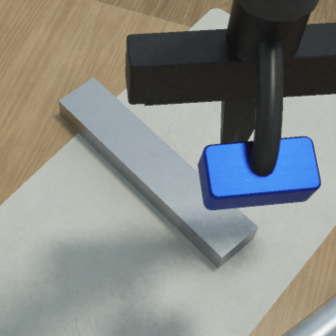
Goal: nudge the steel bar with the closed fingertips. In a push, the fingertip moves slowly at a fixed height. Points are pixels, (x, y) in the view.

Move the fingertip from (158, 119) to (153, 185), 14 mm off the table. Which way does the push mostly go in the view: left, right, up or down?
down

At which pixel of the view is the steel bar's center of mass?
(152, 167)

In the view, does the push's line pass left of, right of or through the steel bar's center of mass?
Through it

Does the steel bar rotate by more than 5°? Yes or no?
No
